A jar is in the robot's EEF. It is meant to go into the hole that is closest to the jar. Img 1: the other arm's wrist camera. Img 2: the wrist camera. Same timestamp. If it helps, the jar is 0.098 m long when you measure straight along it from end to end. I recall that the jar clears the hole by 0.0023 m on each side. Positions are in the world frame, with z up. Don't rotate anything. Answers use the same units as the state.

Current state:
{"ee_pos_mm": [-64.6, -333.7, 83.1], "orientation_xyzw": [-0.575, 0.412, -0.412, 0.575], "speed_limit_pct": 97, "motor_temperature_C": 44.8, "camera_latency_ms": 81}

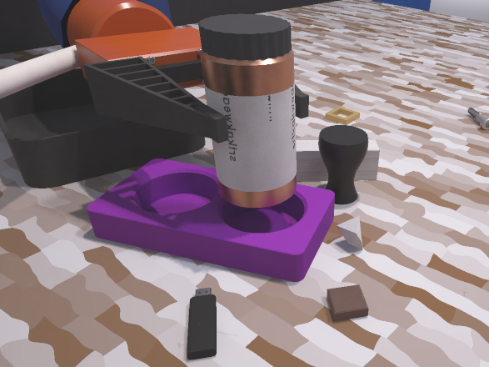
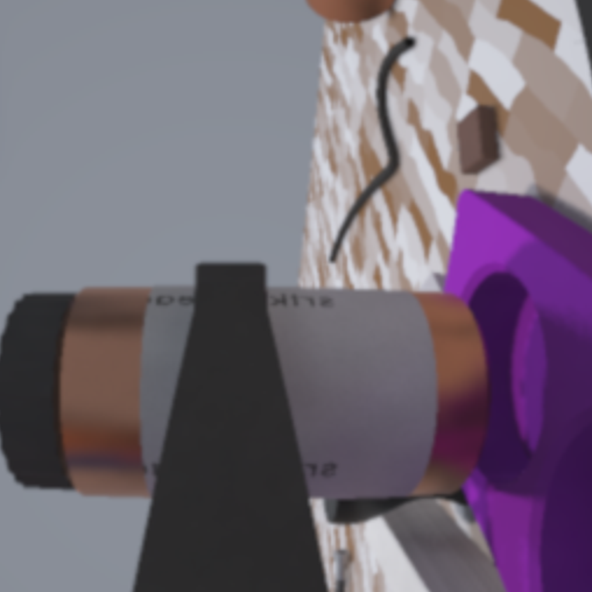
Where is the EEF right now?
[-64.6, -333.7, 83.1]
